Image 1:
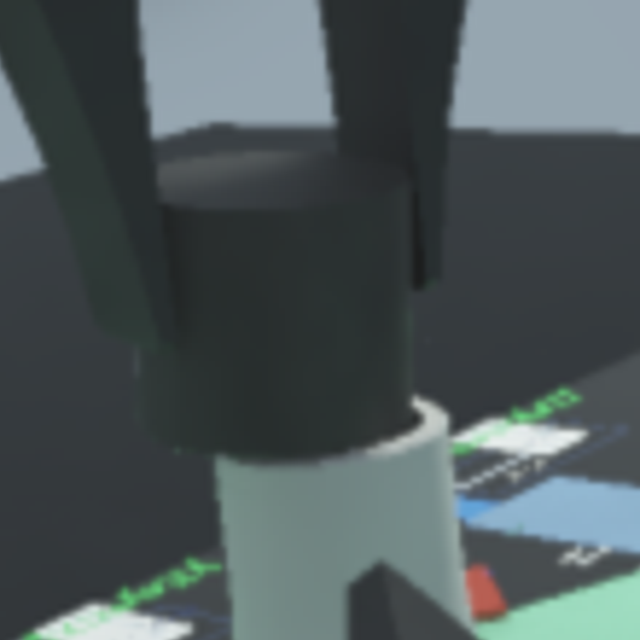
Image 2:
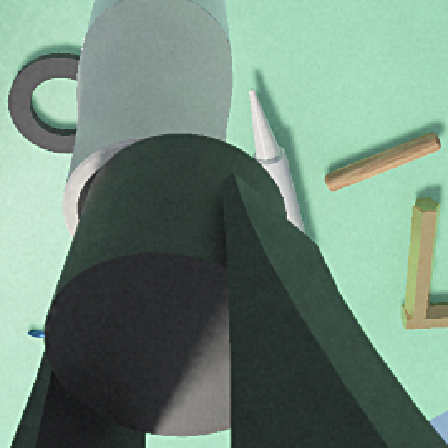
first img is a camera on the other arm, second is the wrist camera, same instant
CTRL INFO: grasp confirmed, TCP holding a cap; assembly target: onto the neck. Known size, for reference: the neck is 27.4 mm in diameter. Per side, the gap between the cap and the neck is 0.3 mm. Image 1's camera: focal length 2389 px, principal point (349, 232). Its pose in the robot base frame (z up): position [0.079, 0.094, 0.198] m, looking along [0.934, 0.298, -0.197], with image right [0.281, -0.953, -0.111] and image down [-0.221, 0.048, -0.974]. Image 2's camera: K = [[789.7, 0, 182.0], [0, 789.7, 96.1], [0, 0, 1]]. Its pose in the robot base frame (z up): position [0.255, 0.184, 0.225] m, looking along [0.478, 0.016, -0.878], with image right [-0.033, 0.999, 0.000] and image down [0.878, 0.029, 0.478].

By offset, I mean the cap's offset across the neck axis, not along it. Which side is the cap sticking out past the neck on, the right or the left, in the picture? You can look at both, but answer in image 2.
right
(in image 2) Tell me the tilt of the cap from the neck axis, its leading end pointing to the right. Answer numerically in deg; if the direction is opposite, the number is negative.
+5
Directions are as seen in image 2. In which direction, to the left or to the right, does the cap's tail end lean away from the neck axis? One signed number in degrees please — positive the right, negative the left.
-5
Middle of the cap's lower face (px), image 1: (276, 415)
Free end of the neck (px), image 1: (329, 427)
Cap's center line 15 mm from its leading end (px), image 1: (271, 291)
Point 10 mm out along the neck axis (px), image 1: (319, 344)
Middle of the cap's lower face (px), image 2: (185, 218)
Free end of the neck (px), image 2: (146, 212)
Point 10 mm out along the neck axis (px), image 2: (143, 252)
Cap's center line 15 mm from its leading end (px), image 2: (176, 282)
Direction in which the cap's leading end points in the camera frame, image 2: [0.09, -0.47, 0.88]
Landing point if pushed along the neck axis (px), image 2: (185, 212)
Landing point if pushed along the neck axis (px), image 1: (277, 429)
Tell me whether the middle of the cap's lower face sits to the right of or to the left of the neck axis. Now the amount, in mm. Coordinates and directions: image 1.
6.0 mm left
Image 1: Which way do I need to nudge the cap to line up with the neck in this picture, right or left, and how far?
Right, 6.0 mm
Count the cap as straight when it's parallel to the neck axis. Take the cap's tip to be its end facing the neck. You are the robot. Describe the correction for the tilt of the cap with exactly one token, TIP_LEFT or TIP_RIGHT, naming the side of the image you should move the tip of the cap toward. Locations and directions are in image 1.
TIP_RIGHT
